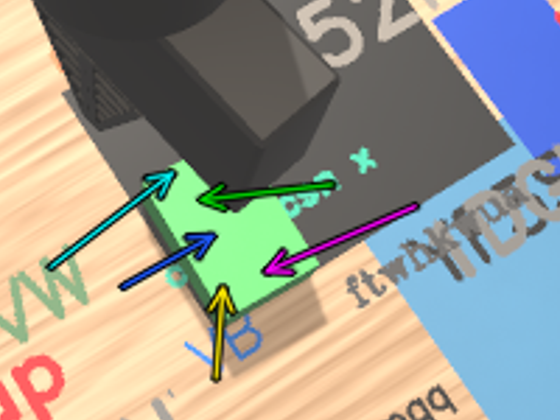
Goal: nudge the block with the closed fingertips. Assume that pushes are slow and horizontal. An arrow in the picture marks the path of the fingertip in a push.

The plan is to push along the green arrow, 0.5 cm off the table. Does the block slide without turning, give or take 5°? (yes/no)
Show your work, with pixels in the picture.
The push goes from (332, 184) to (201, 199).
In the picture, it goes mostly left.
The center of mass is at (227, 230).
The push's line passes above the center of mass.
Pushing left, above the center of mass, turns it counterclockwise.
Answer: no
